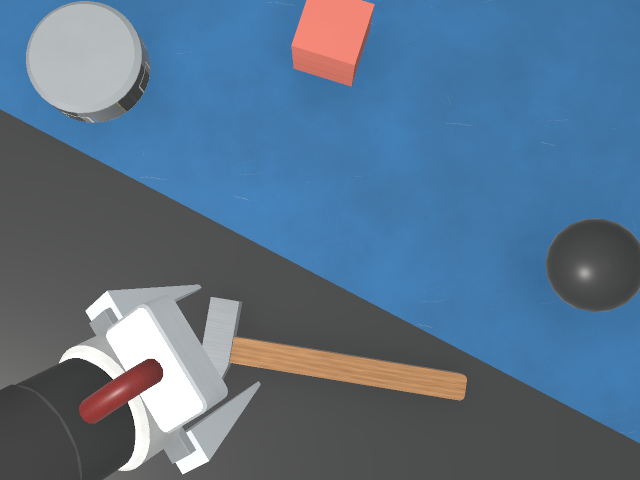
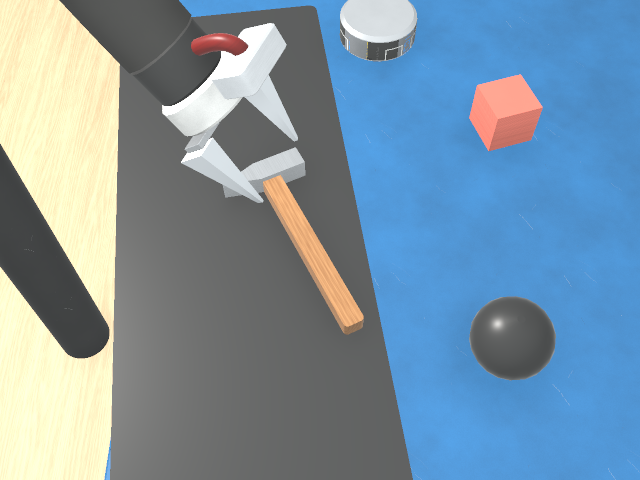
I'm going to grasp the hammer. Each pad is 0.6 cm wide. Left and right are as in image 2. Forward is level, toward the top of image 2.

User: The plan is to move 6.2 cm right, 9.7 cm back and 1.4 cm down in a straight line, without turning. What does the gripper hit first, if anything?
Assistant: The hammer
